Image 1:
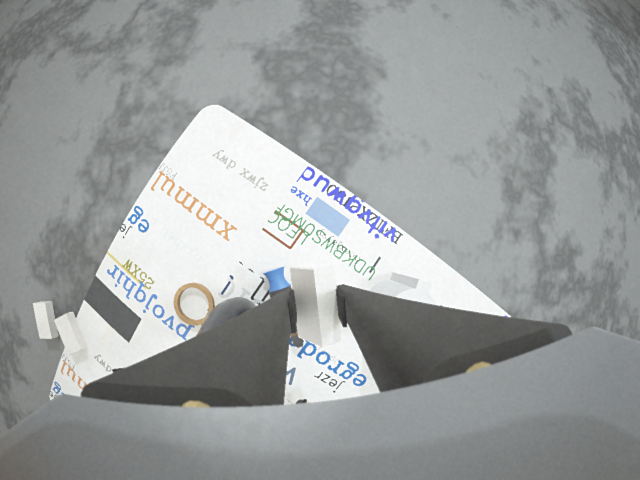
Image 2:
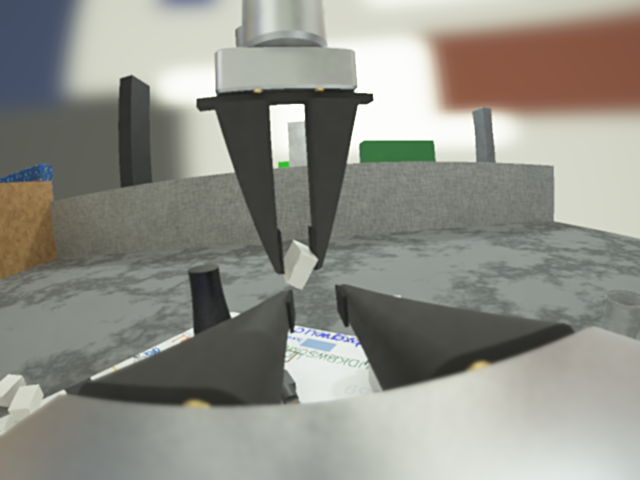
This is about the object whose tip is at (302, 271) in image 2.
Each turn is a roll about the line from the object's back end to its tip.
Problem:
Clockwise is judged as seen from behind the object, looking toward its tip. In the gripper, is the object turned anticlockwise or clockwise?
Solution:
Anticlockwise
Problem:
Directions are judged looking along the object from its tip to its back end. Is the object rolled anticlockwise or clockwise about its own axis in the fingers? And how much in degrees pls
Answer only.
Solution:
32 deg clockwise
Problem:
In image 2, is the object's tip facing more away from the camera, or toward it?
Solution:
Toward
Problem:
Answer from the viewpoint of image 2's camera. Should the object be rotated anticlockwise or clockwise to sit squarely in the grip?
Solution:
Anticlockwise
